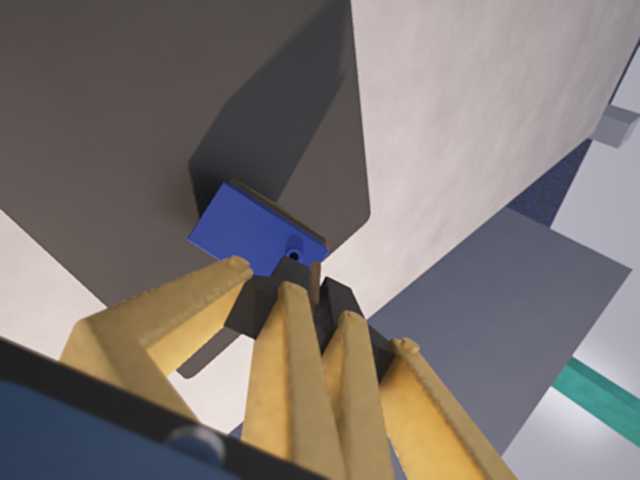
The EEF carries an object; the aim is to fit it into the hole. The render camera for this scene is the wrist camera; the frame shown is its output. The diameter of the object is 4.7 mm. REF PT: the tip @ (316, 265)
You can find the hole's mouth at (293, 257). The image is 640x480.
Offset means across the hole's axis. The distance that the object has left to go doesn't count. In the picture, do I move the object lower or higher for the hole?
Move it lower in the picture.

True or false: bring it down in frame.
True

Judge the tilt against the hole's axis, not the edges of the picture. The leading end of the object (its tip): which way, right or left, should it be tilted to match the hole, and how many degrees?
Left, 4°

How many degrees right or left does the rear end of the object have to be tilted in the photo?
4° right.

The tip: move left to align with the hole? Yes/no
yes

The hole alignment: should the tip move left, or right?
left
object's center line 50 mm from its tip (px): (311, 294)
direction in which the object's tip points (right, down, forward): [0.01, -0.10, 0.99]
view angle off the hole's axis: 8 deg

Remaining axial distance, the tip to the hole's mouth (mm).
Hard to tell when looking along the axis: probably 34 to 57 mm. A look from the side would help.
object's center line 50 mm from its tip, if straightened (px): (322, 293)
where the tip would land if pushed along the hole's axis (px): (313, 253)
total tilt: 4 deg
